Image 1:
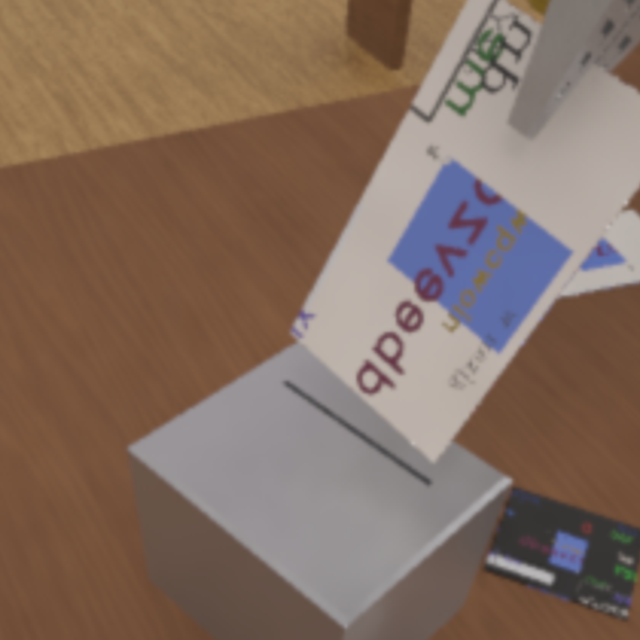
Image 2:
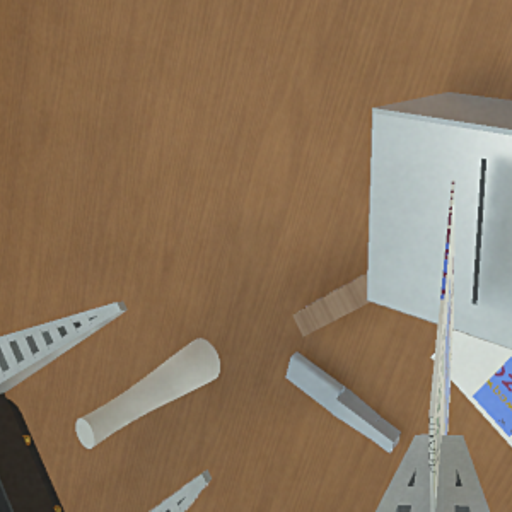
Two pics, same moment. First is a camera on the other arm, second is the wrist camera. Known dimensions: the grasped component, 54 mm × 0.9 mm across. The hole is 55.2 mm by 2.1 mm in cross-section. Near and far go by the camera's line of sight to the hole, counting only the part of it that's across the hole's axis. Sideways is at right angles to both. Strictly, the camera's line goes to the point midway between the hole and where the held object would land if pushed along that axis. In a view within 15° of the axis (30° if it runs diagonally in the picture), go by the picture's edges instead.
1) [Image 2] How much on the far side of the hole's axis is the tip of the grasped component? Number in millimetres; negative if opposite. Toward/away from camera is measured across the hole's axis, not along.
2.9
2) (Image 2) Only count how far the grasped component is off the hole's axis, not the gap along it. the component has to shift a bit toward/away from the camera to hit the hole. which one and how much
toward, 2.9 mm
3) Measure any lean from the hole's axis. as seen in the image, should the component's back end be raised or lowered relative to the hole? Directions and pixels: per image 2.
it should be raised.
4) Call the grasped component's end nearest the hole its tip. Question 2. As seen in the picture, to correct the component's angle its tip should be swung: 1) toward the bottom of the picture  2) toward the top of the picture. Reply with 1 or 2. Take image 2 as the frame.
1
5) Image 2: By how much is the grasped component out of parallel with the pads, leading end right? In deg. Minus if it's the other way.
0
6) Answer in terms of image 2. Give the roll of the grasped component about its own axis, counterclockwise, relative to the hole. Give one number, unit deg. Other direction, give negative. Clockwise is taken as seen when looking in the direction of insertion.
0
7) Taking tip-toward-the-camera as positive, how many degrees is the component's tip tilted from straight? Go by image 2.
-12 degrees
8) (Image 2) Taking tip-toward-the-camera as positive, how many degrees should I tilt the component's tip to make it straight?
12 degrees
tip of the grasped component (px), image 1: (360, 395)
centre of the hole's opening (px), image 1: (354, 430)
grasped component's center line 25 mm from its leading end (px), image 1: (412, 313)
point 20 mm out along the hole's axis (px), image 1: (362, 374)
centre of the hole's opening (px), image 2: (479, 233)
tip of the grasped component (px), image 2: (453, 252)
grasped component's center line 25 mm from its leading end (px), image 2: (449, 303)
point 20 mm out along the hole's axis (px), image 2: (452, 254)
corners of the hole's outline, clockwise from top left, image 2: (481, 159), (486, 160), (477, 304), (472, 303)
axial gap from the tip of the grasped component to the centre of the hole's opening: 15.3 mm
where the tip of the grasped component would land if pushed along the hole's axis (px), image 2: (473, 236)
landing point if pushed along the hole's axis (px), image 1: (354, 438)
